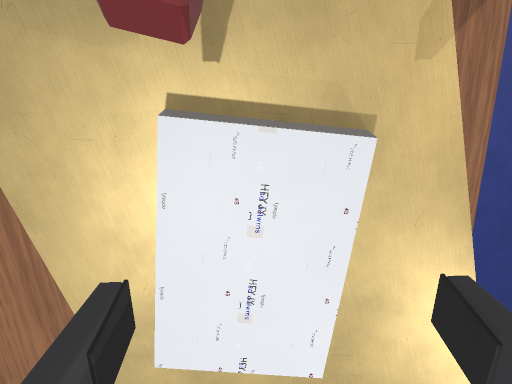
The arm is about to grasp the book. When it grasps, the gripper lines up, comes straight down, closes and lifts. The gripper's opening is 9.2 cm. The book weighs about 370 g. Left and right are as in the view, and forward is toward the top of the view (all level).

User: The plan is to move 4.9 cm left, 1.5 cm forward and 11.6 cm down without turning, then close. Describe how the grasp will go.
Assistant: The fingers miss it, and close on air.

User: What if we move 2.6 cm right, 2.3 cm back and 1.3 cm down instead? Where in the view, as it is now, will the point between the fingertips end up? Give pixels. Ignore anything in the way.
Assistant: (351, 331)

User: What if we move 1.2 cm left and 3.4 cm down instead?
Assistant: (244, 245)

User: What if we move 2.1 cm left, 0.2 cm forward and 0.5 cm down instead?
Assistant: (217, 285)

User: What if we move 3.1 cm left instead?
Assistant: (182, 302)

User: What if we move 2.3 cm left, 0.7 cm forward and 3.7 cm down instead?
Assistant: (216, 225)

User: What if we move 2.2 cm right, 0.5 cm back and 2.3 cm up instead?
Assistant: (377, 373)

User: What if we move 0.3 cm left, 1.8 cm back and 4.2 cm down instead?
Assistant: (266, 273)

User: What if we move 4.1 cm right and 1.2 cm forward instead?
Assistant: (426, 265)
